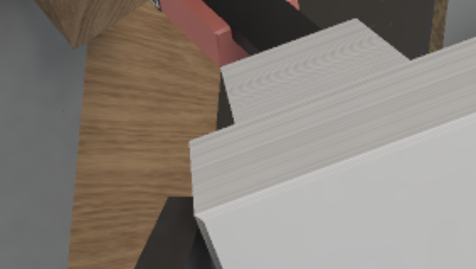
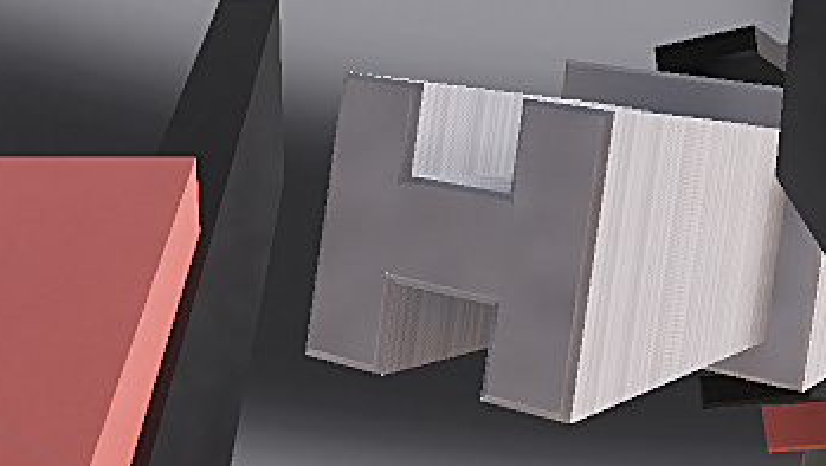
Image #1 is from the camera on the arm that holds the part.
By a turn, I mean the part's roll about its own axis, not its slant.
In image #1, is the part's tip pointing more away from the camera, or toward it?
Away
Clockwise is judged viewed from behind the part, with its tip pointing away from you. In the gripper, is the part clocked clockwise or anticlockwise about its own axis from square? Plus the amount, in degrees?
Anticlockwise, 19°
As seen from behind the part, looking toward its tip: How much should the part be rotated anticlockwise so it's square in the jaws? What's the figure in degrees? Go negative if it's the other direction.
-19
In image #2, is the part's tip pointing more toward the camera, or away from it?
Toward
